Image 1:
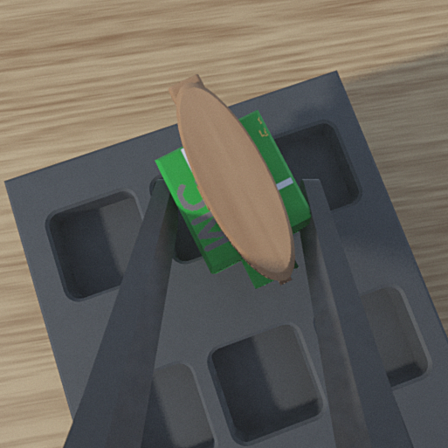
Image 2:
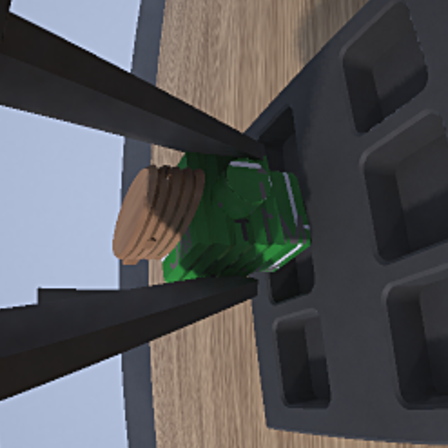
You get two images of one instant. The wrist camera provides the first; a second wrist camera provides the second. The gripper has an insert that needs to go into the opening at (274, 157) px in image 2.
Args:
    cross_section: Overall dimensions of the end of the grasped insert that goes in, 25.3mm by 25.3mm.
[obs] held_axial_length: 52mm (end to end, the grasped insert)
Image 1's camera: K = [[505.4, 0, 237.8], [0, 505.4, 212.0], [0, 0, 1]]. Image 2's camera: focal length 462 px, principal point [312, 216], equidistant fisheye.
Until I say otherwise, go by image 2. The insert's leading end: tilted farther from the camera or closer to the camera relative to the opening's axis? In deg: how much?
farther, 3 degrees
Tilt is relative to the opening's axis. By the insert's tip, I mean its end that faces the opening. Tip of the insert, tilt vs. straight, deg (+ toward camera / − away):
-3°
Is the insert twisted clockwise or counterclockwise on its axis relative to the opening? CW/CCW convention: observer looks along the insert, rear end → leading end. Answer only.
counterclockwise
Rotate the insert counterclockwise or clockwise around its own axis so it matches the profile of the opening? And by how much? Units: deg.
clockwise, 7 degrees
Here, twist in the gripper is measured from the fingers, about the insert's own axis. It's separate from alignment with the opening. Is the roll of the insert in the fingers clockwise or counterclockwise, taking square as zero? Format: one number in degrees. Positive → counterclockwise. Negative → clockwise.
27
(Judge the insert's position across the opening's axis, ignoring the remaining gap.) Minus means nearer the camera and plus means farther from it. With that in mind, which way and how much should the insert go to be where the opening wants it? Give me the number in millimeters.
+14.0 mm
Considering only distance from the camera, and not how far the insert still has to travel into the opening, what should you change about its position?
Move it farther from the camera
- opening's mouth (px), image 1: [306, 172]
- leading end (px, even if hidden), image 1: [235, 208]
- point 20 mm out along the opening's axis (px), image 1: [316, 155]
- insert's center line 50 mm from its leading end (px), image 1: [234, 179]
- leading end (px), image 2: [284, 224]
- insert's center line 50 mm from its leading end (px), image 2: [133, 217]
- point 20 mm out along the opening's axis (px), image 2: [221, 150]
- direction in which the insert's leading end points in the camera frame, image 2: [0.81, 0.04, 0.59]
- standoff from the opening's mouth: 1.0 mm
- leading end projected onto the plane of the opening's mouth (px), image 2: [287, 224]
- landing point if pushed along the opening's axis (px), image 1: [235, 208]
